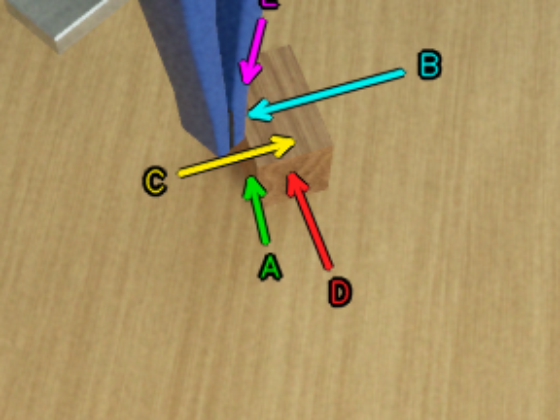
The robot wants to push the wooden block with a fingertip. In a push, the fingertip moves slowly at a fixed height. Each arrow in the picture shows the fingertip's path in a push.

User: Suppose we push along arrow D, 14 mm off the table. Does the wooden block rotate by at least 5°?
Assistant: No
